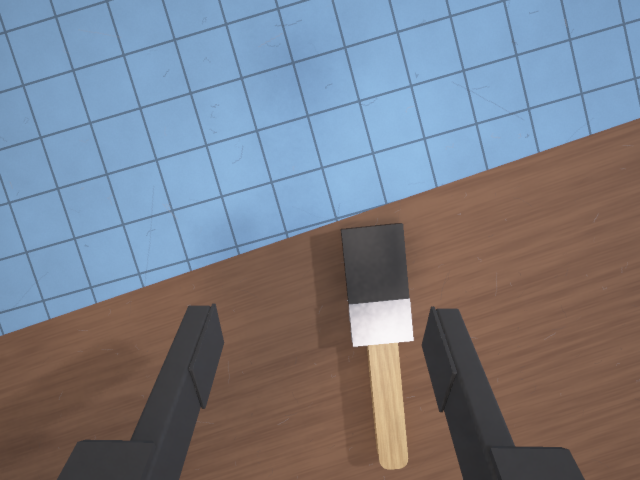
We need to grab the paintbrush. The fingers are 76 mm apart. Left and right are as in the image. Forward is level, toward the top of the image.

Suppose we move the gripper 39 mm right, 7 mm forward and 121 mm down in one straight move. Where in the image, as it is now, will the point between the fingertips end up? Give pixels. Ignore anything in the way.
(378, 260)

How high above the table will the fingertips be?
-25 mm

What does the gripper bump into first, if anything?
The table
